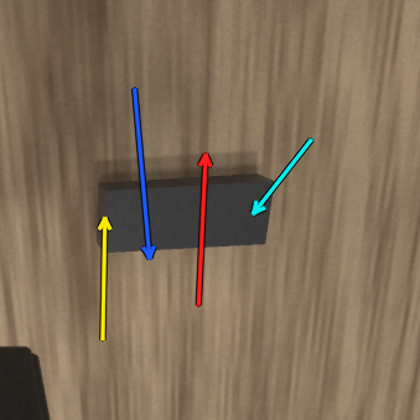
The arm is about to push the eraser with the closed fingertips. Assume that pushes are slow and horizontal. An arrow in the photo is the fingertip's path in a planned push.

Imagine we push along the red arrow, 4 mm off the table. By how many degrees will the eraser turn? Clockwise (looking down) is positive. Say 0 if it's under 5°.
-51
